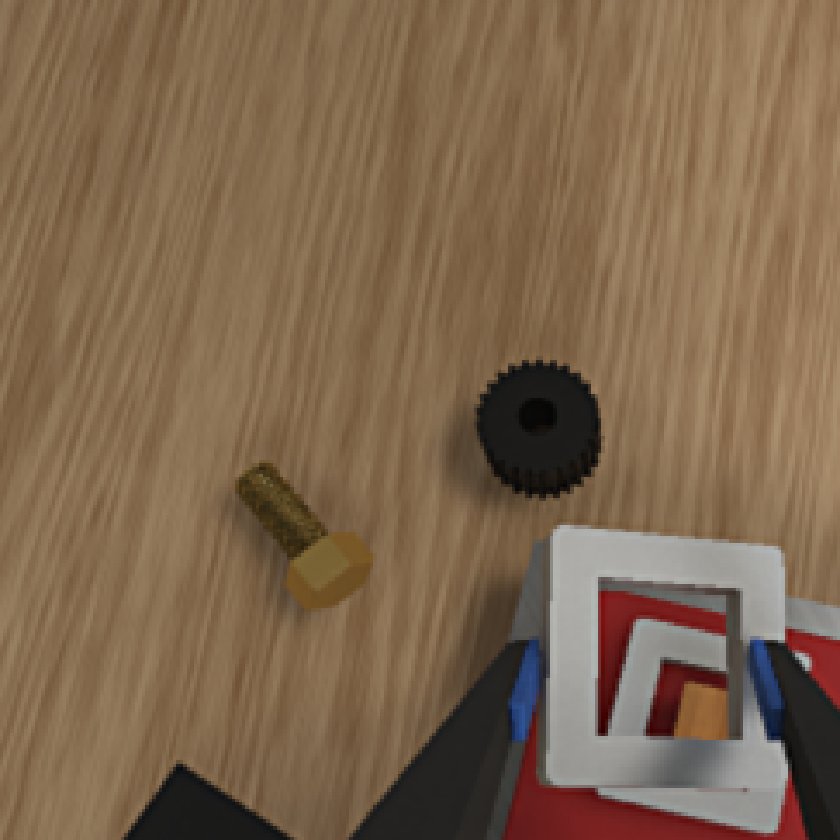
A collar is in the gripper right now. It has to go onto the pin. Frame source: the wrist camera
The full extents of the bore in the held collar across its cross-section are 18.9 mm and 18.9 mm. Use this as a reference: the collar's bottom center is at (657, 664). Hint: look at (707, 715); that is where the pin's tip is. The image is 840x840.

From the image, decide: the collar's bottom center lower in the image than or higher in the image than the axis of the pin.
higher
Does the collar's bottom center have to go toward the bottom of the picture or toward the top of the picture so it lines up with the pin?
down
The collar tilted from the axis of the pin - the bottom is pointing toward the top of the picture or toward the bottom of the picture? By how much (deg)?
Hard to tell from this view: somewhere between 16.0° up and 12.0° down. I'd look again from closer, or from another side.
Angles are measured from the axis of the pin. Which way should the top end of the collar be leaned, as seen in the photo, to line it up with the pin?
Left
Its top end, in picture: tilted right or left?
right
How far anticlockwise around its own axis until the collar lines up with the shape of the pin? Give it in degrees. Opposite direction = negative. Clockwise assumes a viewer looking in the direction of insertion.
-12.9
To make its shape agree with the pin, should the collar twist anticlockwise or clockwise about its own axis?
clockwise
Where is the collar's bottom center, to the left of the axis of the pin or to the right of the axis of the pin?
left
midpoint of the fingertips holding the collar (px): (646, 653)
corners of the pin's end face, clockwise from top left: (685, 681), (742, 694), (730, 750), (673, 737)
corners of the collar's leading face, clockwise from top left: (541, 533), (767, 554), (769, 790), (535, 786)
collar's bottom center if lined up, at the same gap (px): (725, 674)
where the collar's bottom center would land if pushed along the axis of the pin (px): (655, 708)
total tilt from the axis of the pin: 20.7°
